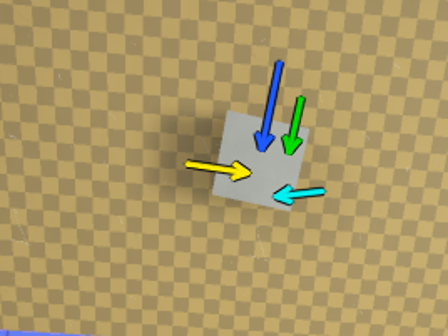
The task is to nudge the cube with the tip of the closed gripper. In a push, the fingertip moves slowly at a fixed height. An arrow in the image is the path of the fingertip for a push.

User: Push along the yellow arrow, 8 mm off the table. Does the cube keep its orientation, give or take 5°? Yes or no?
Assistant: No
